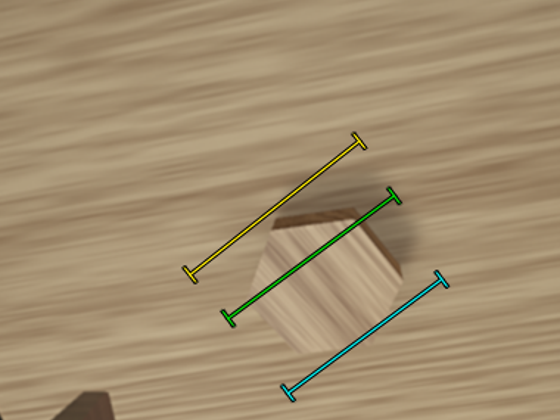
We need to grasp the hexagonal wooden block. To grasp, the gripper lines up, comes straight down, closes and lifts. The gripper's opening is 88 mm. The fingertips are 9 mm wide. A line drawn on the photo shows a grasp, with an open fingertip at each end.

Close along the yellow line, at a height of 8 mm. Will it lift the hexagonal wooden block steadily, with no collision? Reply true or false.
false
